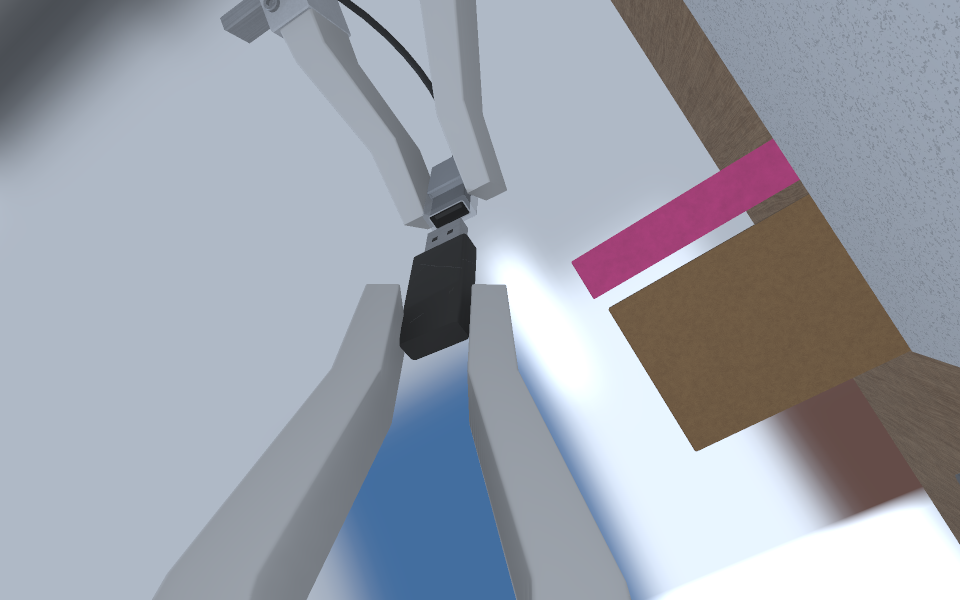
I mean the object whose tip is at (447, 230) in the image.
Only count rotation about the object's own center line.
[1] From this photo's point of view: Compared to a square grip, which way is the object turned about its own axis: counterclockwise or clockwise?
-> Counterclockwise
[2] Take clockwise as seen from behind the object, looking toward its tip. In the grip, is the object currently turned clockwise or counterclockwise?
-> Counterclockwise
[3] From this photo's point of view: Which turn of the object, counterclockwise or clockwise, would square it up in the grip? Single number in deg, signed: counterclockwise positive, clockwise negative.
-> -29.0
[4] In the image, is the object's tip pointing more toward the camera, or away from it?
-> Away
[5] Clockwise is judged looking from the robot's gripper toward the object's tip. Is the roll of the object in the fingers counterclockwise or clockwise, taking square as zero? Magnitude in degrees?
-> Counterclockwise, 29.0°
